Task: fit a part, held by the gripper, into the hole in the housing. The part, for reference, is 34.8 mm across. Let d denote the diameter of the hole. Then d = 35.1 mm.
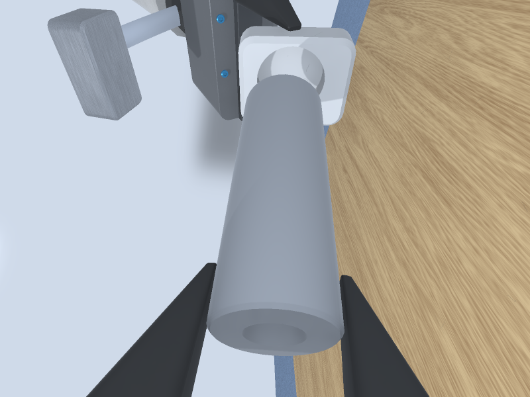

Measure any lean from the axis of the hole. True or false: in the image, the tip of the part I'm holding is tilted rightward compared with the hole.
True
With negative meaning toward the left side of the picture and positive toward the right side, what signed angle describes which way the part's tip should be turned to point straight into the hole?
-2°
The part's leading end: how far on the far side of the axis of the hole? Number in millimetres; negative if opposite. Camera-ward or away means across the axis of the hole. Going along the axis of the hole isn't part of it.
-0.7
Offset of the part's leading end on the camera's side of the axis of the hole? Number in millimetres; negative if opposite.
+0.7
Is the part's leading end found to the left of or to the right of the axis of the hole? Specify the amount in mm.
left, 4.4 mm
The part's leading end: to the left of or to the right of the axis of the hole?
left
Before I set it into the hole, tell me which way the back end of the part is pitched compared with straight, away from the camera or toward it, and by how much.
Away from the camera by 2°
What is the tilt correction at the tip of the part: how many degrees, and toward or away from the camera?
2° away from the camera
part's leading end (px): (283, 110)
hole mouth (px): (290, 81)
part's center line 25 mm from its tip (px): (281, 144)
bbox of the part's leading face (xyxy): [245, 74, 321, 140]
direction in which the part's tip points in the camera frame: [0.06, -0.74, 0.67]
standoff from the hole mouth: 29.3 mm
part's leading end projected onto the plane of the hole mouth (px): (282, 80)
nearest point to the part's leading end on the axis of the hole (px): (292, 111)
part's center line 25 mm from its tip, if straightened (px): (284, 143)
